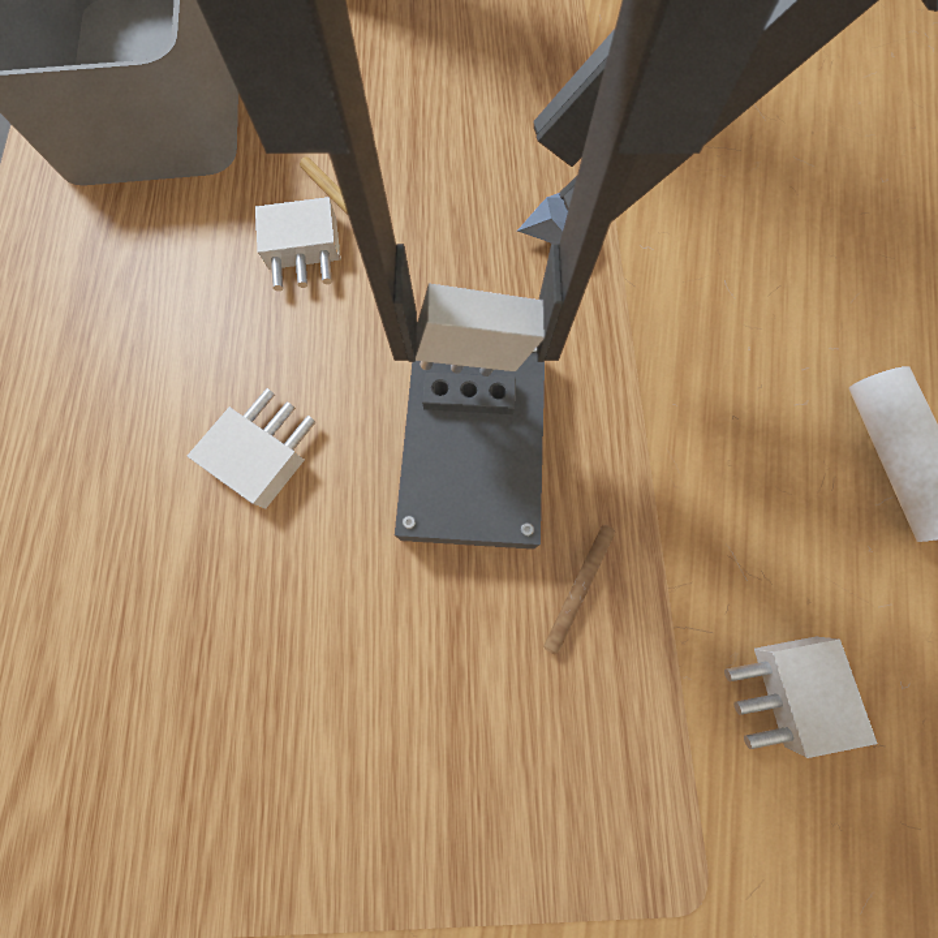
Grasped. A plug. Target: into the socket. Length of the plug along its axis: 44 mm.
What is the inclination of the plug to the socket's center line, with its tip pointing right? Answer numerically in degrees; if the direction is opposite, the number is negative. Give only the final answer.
-14
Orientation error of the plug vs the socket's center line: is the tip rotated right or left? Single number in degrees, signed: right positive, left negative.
-14
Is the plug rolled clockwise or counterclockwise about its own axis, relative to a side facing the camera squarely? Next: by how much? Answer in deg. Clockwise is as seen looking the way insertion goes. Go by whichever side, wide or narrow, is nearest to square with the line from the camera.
Counterclockwise, 26°
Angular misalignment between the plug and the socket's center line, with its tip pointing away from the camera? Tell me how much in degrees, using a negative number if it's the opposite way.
4
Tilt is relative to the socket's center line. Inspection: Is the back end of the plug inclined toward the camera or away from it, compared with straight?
The back end is inclined 4° toward the camera.
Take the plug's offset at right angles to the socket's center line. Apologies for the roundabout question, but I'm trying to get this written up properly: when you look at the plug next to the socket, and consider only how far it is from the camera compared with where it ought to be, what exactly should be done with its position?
Move it closer to the camera
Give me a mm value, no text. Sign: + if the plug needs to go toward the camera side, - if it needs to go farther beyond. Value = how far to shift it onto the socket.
4.1
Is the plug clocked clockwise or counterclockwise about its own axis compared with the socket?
Counterclockwise
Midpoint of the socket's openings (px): (469, 389)
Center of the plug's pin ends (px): (456, 367)
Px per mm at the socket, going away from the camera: 2.2
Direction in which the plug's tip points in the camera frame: [-0.24, 0.20, 0.95]
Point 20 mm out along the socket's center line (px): (469, 367)
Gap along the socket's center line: 11.6 mm
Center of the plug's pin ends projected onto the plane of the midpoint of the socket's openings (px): (457, 380)
